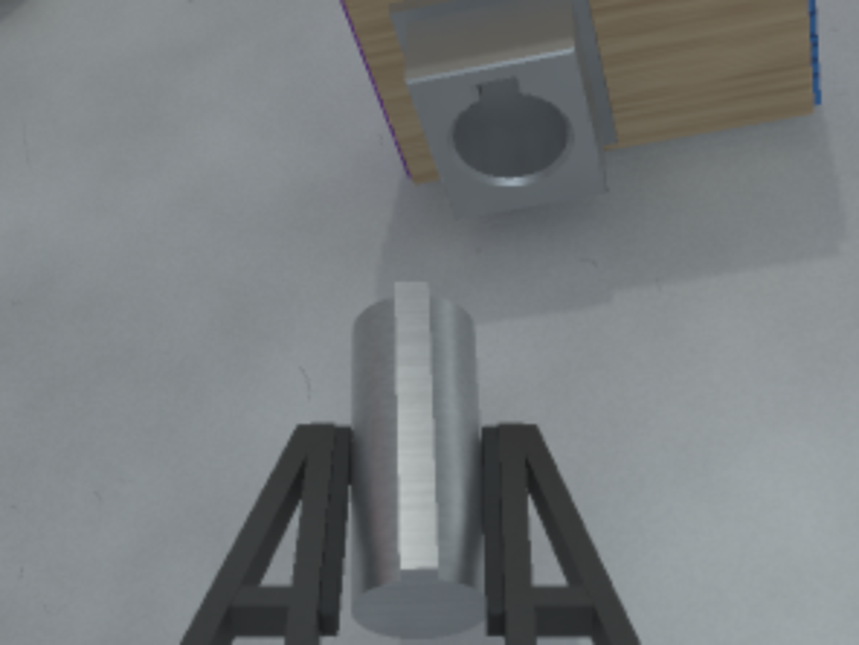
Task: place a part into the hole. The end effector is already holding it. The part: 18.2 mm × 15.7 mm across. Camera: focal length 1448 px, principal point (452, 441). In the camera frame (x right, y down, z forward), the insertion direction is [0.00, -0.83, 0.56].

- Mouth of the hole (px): (510, 141)
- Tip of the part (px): (413, 332)
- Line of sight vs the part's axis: 54 deg
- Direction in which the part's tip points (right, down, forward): [-0.04, -0.85, 0.53]
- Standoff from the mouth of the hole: 38.8 mm
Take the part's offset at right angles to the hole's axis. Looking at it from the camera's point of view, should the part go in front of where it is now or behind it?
behind
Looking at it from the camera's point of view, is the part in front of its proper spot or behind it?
front
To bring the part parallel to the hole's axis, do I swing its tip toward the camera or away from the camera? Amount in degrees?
Away, 2 deg
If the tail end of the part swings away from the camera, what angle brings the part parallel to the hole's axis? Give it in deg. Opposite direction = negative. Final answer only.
-2
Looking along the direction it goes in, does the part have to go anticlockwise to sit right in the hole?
Yes
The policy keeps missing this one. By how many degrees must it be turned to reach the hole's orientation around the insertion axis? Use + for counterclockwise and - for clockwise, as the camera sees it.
14°
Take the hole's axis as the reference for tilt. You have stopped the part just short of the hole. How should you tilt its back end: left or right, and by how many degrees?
Left, 2°
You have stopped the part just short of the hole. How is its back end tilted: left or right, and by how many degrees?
Right, 2°
